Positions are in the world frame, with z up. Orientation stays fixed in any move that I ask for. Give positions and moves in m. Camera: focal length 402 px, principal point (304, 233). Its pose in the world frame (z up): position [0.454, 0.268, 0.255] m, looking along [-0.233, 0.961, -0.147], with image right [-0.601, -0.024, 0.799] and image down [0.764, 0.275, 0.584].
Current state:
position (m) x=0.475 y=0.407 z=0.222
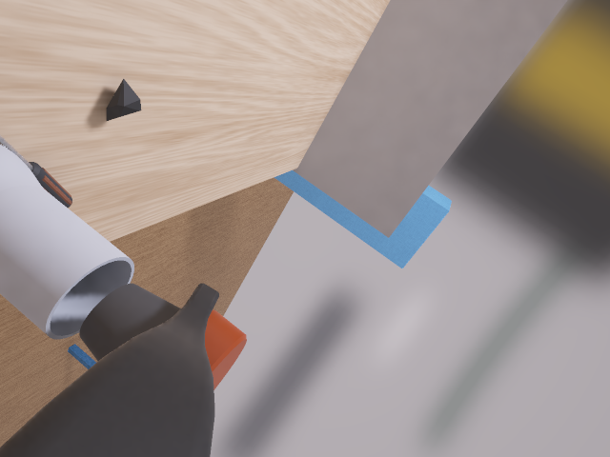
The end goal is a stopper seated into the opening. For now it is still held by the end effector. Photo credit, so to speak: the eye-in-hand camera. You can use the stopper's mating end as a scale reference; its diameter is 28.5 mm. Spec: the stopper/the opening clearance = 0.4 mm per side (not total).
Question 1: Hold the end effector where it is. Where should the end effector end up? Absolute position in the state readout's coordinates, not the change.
x=0.475 y=0.407 z=0.222
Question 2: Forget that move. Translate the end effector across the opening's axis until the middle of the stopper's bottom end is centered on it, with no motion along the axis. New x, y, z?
x=0.475 y=0.407 z=0.222
